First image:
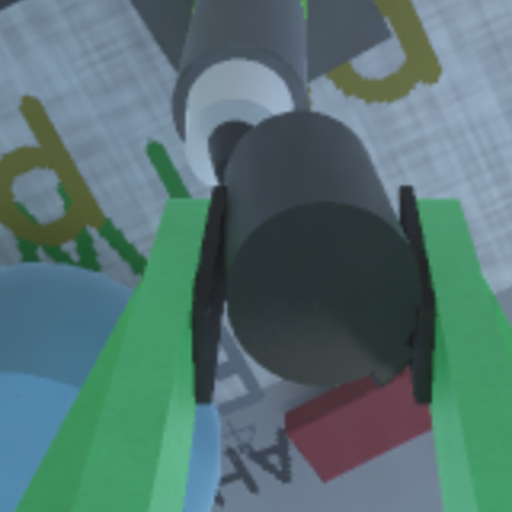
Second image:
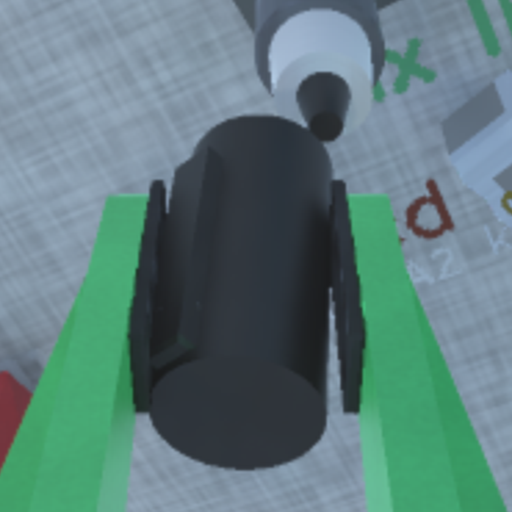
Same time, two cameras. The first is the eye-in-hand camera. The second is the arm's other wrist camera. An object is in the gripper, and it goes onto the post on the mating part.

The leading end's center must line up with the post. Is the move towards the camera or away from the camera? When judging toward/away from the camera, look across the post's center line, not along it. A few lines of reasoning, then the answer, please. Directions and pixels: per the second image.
The second image: leading end at [261, 171], post at [326, 127]
The first image: leading end at [299, 183], post at [233, 174]
Let g be the gap along the axis, d the offset away from the second image's camera, and s the offset to the right in the second image
s ≈ -8.3 mm
In the second image it looks 4.8 mm out along the axis: 0.46 g + 0.89 d + 0.06 s = 4.8
In the first image it looks 0.2 mm out along the axis: 0.4 g - 0.9 d + 0.14 s = 0.2
Solving: g = 7.8 mm, d = 1.9 mm
So: Towards
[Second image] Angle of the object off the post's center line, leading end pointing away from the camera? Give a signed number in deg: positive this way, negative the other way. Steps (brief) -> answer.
If it were straight, the object would be seen about 29° from end-on
It's seen about 38° from end-on
Its tail end leans 38 - 29 = 9° away from the camera, so its leading end points towards the camera
So: -9
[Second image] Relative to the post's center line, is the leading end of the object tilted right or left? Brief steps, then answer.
Leading end at [261, 171]
30 mm back along its center line: [244, 348]
If it were straight, that would be at [257, 315]
The difference has a component of 15.6 px left
At about 9.67 px/mm, that's 15.6 / 9.67 = 1.6 mm
Its tail end leans asin(1.6 / 30) = 3° that way, so its leading end points right
So: Right
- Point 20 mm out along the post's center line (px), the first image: [226, 246]
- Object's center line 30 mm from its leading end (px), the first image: [316, 263]
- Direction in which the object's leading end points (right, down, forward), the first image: [-0.07, -0.15, 0.99]
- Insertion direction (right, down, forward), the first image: [-0.02, -0.30, 0.95]
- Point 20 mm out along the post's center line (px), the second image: [332, 206]
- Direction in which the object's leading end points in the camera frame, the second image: [0.07, -0.66, 0.75]
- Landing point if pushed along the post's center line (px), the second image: [262, 141]
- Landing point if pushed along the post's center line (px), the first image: [299, 157]
